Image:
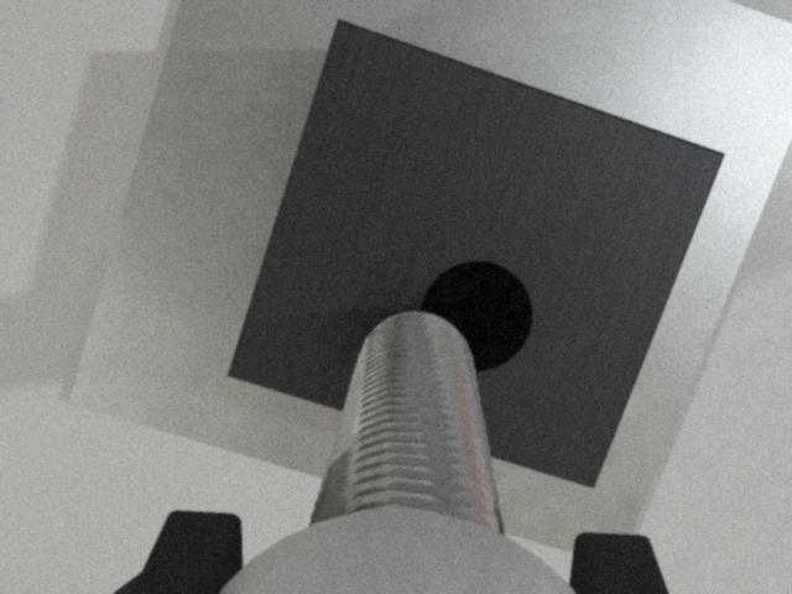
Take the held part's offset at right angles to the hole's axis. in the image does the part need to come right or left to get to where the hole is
right
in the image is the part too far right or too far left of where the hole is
too far left
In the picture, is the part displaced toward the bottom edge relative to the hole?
Yes
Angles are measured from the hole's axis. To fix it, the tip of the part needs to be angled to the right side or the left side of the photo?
It needs to be angled to the left side.
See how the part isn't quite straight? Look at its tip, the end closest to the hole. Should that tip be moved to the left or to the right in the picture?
Left
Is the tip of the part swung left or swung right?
It's swung right.
